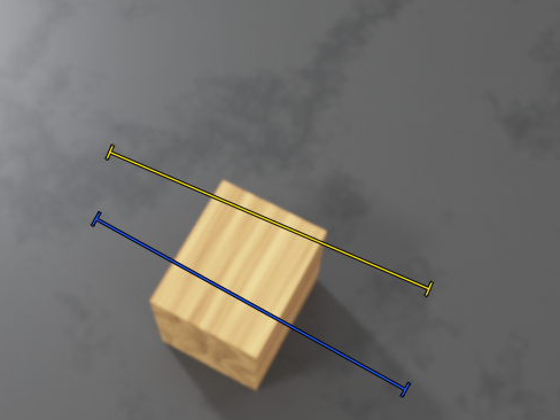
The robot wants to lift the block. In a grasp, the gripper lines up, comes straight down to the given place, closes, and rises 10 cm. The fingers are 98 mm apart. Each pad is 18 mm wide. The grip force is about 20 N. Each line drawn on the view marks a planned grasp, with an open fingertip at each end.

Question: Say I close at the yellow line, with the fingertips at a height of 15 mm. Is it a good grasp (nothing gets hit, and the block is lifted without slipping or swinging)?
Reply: Yes
